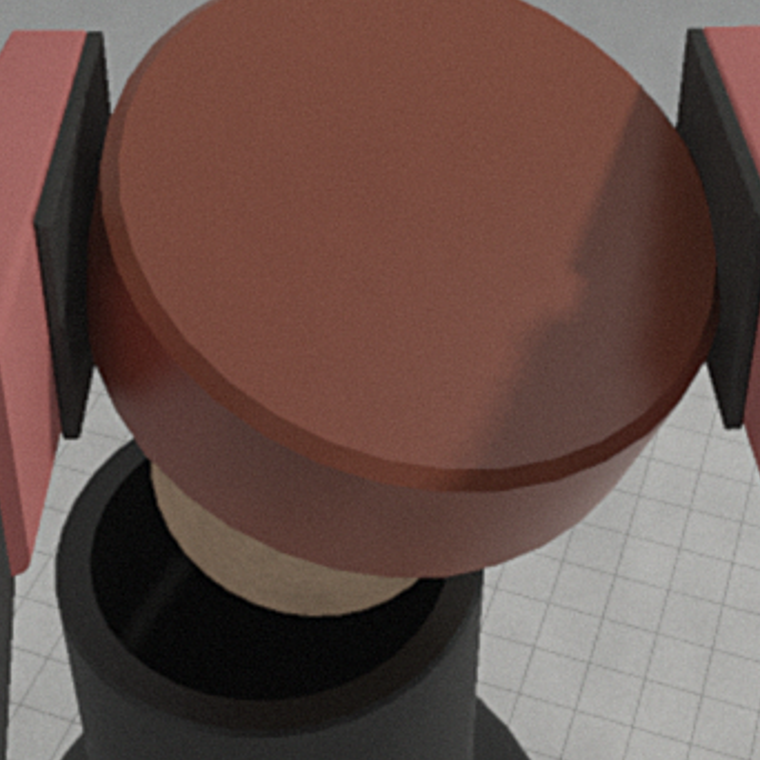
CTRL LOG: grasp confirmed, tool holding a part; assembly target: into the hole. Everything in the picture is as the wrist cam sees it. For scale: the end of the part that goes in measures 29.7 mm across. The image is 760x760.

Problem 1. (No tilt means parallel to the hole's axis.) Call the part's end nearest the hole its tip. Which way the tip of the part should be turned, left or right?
It should be turned to the right.
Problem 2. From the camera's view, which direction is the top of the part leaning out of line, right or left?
Right
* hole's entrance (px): [271, 545]
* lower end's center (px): [308, 465]
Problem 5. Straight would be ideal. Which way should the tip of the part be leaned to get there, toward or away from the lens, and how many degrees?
Toward the lens, 15.0°
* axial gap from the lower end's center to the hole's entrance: 6.9 mm
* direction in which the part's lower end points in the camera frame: [-0.24, 0.58, 0.78]
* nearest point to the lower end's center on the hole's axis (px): [267, 491]
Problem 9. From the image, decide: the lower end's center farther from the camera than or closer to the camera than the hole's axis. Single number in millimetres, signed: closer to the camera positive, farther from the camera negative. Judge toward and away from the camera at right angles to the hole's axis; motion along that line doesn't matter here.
-2.5
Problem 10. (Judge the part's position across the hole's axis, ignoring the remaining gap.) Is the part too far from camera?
Yes
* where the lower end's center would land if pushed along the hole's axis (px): [310, 519]
